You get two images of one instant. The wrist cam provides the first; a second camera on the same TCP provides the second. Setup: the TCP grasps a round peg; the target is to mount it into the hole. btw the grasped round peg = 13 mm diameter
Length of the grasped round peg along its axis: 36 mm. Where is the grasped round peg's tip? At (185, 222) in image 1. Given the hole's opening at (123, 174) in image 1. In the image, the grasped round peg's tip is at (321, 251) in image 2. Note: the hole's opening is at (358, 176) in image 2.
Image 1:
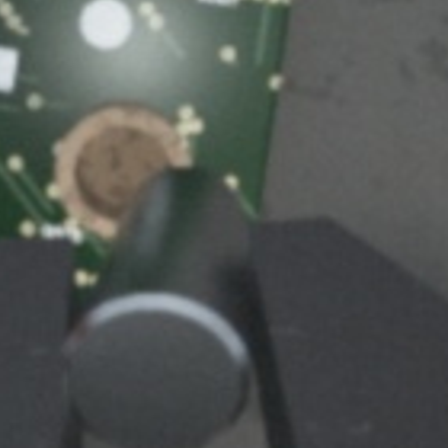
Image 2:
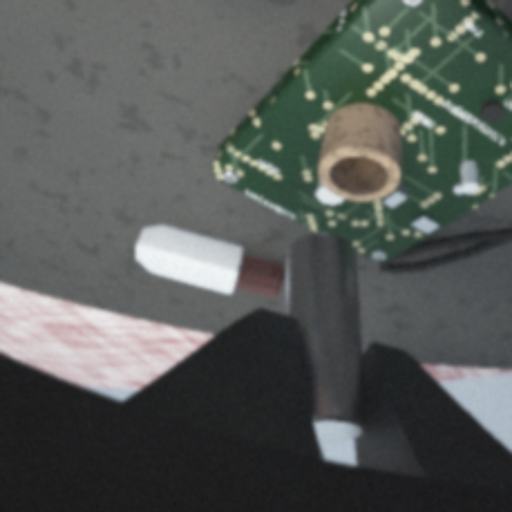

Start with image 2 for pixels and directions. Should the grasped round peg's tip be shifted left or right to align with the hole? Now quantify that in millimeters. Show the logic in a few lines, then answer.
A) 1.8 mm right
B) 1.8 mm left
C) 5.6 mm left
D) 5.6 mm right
Leading end at (321, 251), hole at (358, 176)
Gap along the axis ≈ 23.4 mm
Pushed straight in, it lands at (335, 160)
Its miss has a component of 25.5 px left
Scale that way ≈ 4.59 px/mm
Offset = 25.5 / 4.59 = 5.6 mm
Answer: D
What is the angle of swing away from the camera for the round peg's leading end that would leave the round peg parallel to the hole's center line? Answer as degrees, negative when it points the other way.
-3
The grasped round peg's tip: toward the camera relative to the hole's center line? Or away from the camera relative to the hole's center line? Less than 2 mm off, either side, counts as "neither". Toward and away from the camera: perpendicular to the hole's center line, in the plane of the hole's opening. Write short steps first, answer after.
Leading end at (321, 251), hole at (358, 176)
Gap along the axis ≈ 23.4 mm
Pushed straight in, it lands at (335, 160)
Its miss has a component of 13.1 px toward the camera
Scale that way ≈ 3.03 px/mm
Offset = 13.1 / 3.03 = 4.3 mm
Answer: Toward
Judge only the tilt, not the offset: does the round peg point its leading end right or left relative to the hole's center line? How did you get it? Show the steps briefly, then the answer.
Leading end at (321, 251)
30 mm back along its center line: (324, 398)
If it were straight, that would be at (295, 399)
The difference has a component of 27.9 px right
At about 6.21 px/mm, that's 27.9 / 6.21 = 4.5 mm
Its back end leans asin(4.5 / 30) = 9° that way, so its leading end points left
Answer: Left
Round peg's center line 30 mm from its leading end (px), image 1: (161, 345)
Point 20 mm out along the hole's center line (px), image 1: (121, 201)
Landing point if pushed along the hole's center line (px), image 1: (174, 186)
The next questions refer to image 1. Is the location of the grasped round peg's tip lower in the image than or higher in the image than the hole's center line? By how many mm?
Lower, 1.6 mm
